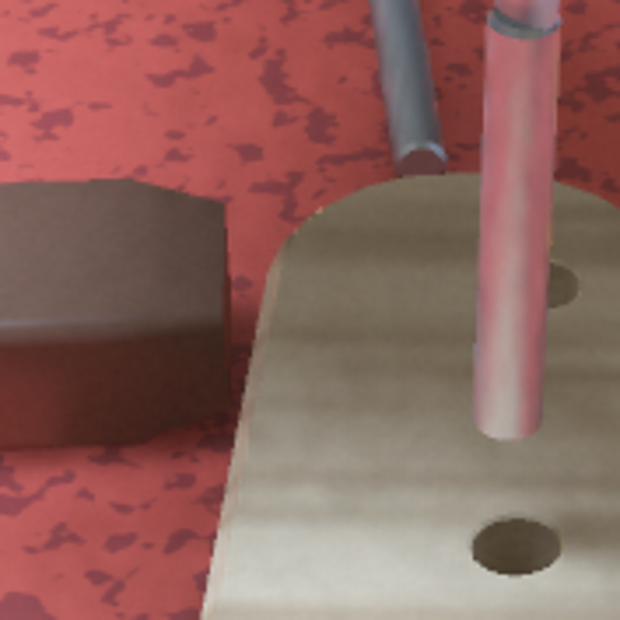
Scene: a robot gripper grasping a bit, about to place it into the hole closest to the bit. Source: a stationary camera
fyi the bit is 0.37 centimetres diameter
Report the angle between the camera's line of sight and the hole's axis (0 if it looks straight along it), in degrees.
50 deg

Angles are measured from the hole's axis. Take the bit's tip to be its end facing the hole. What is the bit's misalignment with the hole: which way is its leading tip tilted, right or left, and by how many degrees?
Left, 3 degrees

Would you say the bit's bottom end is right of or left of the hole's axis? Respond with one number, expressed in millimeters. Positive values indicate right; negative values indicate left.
0

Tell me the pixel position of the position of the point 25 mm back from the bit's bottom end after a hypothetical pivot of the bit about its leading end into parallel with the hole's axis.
[500, 27]

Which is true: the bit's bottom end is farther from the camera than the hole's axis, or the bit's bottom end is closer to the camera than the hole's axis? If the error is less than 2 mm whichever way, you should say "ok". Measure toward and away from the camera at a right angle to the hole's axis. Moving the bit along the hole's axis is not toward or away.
ok

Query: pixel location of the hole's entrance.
[516, 544]

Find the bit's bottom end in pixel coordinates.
[507, 423]

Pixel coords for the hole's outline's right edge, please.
[560, 543]

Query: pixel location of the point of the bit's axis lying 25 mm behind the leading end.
[523, 28]

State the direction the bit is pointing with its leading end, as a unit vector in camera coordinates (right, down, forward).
[-0.10, 0.79, 0.60]

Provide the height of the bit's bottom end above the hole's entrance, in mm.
8 mm

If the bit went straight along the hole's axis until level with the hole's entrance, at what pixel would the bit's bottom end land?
[509, 538]

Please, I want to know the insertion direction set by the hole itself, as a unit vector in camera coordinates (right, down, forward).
[-0.06, 0.80, 0.60]

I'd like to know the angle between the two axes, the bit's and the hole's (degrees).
3 deg
